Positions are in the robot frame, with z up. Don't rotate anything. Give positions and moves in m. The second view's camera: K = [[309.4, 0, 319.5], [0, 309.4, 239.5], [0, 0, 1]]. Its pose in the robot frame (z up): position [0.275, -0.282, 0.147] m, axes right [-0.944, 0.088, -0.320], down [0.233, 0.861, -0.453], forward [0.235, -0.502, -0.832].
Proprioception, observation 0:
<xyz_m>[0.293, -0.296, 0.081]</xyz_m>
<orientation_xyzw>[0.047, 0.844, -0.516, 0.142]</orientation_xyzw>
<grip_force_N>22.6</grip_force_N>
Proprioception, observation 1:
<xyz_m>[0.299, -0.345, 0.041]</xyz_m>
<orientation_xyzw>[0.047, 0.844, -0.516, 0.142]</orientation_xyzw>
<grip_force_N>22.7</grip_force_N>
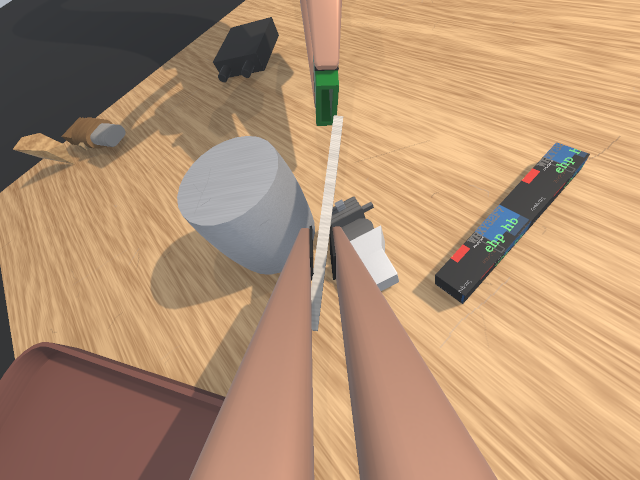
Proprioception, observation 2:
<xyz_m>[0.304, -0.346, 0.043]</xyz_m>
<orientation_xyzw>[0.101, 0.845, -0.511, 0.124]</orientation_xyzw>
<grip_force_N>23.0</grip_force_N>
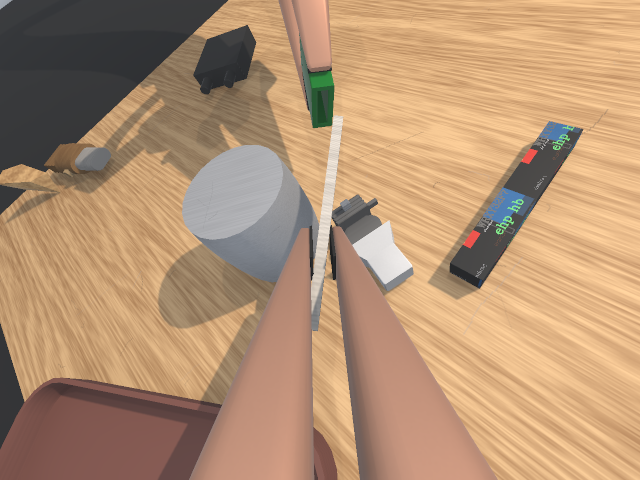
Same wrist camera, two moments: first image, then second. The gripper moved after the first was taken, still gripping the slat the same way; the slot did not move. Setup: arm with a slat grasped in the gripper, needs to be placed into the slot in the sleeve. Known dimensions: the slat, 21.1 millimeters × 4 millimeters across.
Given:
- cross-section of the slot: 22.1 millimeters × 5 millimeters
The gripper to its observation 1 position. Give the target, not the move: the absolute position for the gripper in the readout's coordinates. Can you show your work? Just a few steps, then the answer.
Now at [0.304, -0.346, 0.043]
Move by [-0.005, 0.001, -0.002]
x: 0.304 - 0.005 = 0.299
y: -0.346 + 0.001 = -0.345
z: 0.043 - 0.002 = 0.041
Answer: [0.299, -0.345, 0.041]

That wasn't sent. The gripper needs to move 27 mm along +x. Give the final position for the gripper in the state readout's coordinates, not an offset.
[0.331, -0.346, 0.043]
